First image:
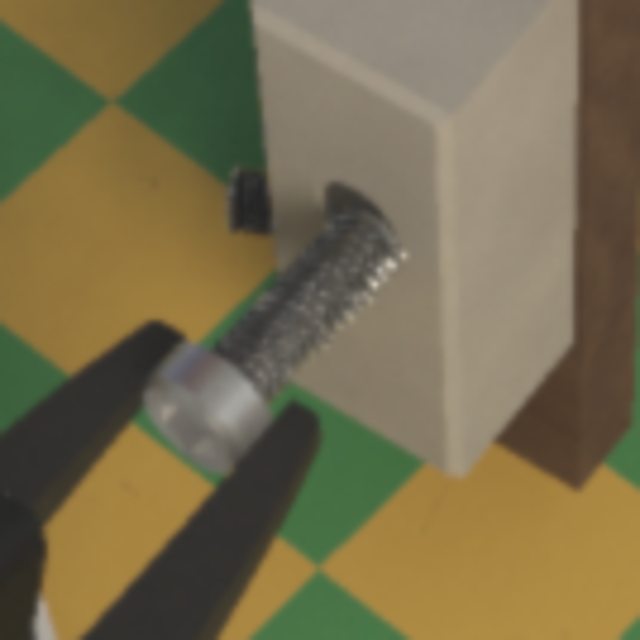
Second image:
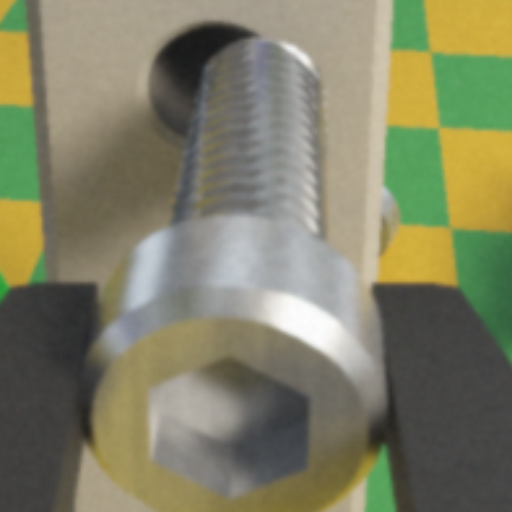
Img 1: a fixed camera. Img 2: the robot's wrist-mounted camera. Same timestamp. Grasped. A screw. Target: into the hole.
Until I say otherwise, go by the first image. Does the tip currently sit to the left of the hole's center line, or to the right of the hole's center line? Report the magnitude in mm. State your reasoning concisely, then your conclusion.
Tip at (374, 236), hole at (355, 217)
Gap along the axis ≈ 1.4 mm
Pushed straight in, it lands at (380, 229)
Its miss has a component of 27.1 px right
Scale that way ≈ 7.03 px/mm
Offset = 27.1 / 7.03 = 3.9 mm
Answer: Right, 3.9 mm
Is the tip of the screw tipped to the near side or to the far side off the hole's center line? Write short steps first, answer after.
Tip at (374, 236)
30 mm back along its center line: (237, 378)
If it were straight, that would be at (248, 385)
The difference has a component of 2.6 px to the far side
At about 2.83 px/mm, that's 2.6 / 2.83 = 0.9 mm
Its rear end leans asin(0.9 / 30) = 2° that way, so its tip points to the near side
Answer: Near side
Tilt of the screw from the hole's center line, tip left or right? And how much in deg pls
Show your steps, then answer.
Tip at (374, 236)
30 mm back along its center line: (237, 378)
If it were straight, that would be at (248, 385)
The difference has a component of 13.0 px left
At about 7.15 px/mm, that's 13.0 / 7.15 = 1.8 mm
Its rear end leans asin(1.8 / 30) = 3° that way, so its tip points right
Answer: Right, 3°
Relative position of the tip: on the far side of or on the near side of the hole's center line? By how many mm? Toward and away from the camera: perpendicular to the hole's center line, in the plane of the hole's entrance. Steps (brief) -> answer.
The first image: tip at (374, 236), hole at (355, 217)
The second image: tip at (261, 93), hole at (213, 90)
Let g be the gap along the axis, d the offset away from the first image's camera, and s the offset to the right in the first image
s ≈ 3.8 mm
In the first image it looks 0.3 mm out along the axis: 0.9 g + 0.44 d = 0.3
In the second image it looks 0.1 mm out along the axis: 0.47 g + 0.82 d + 0.31 s = 0.1
Solving: g = 1.4 mm, d = -2.1 mm
Answer: Near side, 2.1 mm
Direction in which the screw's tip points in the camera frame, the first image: [0.65, -0.70, 0.28]
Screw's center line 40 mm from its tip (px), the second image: (230, 419)
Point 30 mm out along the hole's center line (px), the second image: (206, 299)
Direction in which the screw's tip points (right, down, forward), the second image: [0.07, -0.37, 0.93]
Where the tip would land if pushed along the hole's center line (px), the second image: (260, 85)
